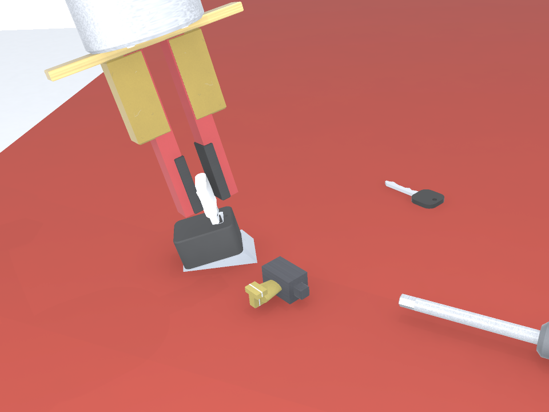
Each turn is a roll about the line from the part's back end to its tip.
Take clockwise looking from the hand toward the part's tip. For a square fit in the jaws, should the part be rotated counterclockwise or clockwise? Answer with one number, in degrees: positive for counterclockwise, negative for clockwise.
27
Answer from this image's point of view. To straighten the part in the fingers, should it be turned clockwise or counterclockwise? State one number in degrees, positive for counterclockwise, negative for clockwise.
27
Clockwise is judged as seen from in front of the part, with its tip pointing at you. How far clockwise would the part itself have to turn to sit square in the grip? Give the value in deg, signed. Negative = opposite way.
27
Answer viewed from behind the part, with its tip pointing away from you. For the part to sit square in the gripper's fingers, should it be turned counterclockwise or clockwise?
Counterclockwise
